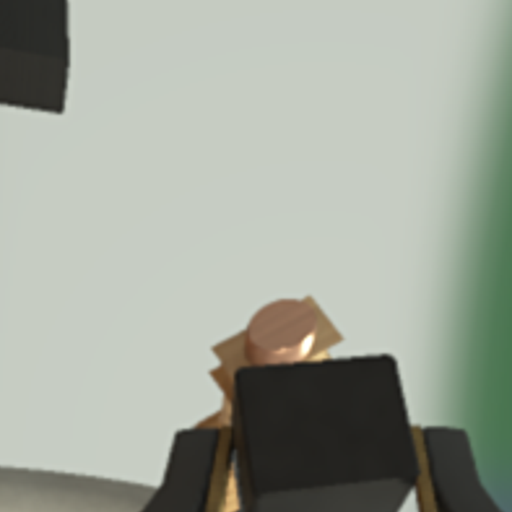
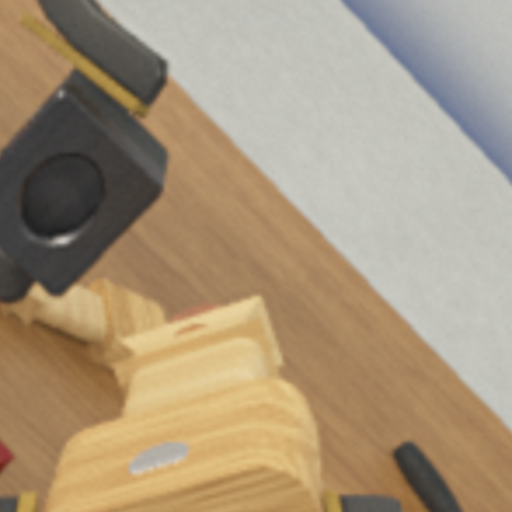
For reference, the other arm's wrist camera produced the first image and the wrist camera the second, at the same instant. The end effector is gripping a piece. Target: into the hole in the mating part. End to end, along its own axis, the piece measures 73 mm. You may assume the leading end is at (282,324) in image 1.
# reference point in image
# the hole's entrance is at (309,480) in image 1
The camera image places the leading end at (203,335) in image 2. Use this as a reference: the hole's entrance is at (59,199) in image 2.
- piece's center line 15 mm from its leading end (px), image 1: (274,361)
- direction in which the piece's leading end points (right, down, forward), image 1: [0.15, -0.38, -0.91]
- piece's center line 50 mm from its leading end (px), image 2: (186,466)
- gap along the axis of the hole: 0 mm
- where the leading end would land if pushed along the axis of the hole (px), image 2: (203,335)
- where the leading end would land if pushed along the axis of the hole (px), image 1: (282,323)
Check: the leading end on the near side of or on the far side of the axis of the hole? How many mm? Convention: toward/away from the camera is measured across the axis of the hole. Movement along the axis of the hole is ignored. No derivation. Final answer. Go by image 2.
far side, 17 mm
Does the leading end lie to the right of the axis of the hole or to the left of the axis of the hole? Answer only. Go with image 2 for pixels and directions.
right
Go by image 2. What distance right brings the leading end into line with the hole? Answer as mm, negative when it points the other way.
-28
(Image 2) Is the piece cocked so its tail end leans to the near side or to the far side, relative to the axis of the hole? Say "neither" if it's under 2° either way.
neither
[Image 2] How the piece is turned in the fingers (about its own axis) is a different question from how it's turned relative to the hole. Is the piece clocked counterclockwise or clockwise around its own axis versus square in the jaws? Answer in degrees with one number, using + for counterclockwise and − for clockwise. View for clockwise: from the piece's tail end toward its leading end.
19
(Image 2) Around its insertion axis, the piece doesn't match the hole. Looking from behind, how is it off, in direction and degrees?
Clockwise by 26°
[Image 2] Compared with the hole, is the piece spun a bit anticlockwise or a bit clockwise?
clockwise
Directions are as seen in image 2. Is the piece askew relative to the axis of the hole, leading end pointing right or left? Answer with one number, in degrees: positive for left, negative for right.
-1
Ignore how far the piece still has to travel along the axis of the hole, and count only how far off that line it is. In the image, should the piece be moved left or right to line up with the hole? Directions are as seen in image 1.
Right
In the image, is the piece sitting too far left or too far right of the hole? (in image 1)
Left
